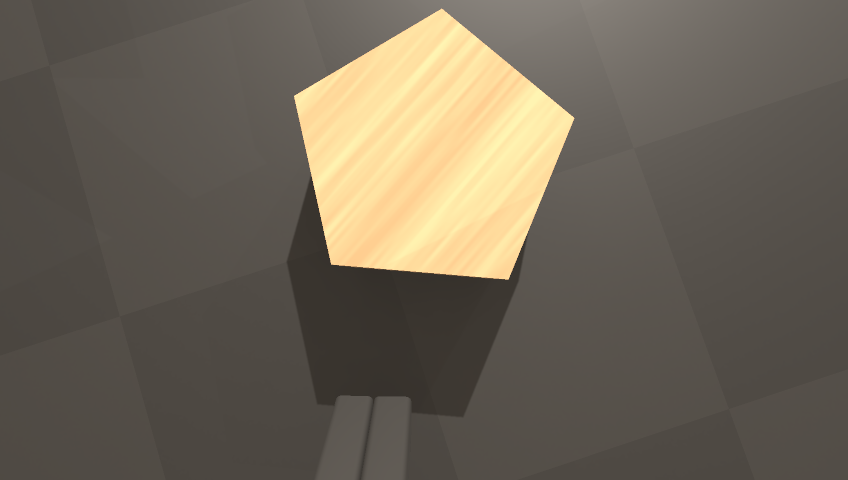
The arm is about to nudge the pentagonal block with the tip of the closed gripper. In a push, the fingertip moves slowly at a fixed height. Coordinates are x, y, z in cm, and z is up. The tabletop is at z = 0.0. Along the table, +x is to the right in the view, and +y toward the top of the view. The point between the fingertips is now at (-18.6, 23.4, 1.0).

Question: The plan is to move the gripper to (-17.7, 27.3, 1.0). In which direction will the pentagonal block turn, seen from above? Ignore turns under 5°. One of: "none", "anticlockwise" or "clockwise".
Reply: none

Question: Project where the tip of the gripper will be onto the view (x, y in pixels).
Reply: (421, 207)

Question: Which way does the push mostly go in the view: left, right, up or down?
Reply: up

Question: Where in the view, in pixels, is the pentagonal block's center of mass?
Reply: (429, 166)

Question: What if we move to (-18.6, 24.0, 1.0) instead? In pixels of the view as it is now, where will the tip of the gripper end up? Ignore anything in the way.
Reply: (374, 381)
